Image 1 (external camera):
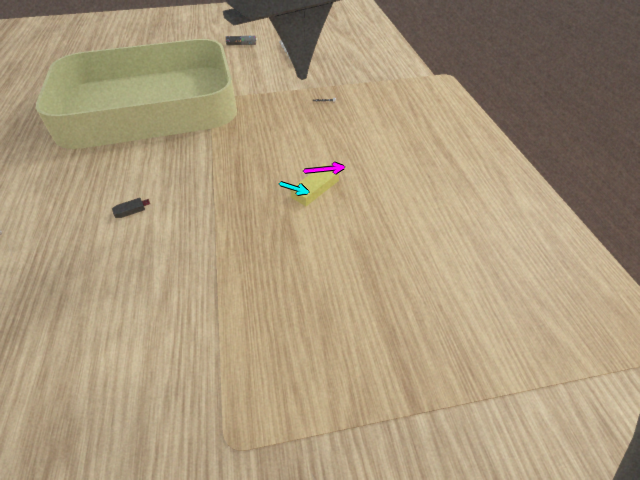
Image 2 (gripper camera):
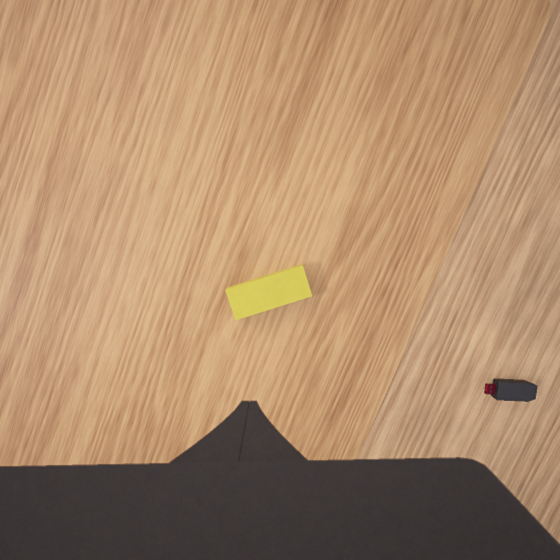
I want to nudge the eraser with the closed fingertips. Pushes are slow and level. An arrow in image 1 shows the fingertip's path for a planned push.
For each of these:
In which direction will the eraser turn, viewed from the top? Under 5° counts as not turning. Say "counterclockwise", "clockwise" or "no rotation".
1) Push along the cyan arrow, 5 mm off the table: counterclockwise
